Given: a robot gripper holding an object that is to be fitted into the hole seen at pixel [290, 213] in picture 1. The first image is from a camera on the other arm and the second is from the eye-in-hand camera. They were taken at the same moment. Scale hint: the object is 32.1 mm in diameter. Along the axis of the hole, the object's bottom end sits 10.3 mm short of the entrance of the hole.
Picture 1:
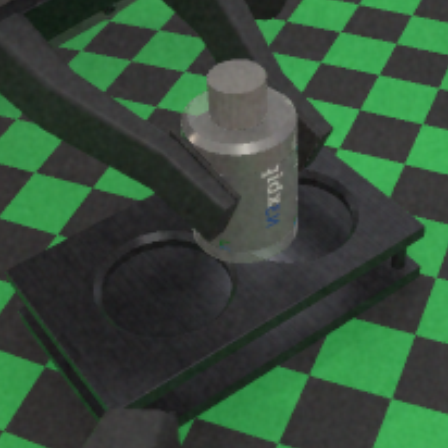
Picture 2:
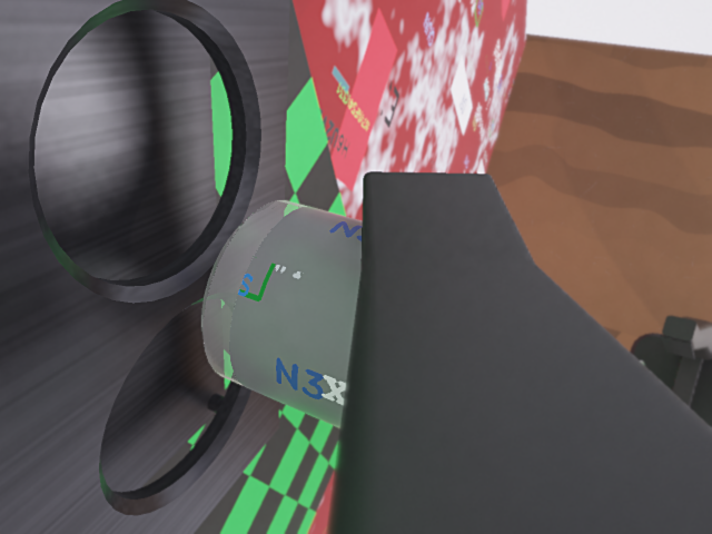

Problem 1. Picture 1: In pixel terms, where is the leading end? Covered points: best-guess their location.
[245, 229]
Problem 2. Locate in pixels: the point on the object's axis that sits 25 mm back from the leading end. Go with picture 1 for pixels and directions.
[241, 167]
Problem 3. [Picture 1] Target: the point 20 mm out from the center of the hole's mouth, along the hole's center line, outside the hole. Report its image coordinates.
[289, 166]
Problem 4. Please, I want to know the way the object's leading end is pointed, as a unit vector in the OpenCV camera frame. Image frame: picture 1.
[-0.05, 0.70, 0.71]
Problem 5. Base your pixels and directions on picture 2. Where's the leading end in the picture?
[255, 286]
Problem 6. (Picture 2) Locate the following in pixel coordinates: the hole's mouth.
[175, 161]
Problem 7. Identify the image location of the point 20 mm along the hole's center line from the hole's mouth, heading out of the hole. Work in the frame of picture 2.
[288, 191]
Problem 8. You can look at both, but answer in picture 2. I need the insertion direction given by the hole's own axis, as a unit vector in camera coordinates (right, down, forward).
[-0.90, -0.27, 0.33]
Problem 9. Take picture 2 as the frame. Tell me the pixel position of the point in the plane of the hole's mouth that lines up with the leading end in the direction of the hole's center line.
[208, 270]
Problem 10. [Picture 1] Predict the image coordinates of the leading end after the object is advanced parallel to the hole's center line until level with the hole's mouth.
[247, 253]
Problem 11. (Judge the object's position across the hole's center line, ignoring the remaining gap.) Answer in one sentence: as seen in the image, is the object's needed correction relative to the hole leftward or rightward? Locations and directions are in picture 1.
Its needed correction is rightward.
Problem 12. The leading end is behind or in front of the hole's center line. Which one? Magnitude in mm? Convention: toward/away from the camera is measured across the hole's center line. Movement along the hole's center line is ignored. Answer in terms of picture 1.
17 mm in front
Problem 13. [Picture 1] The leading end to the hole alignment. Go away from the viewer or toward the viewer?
Away
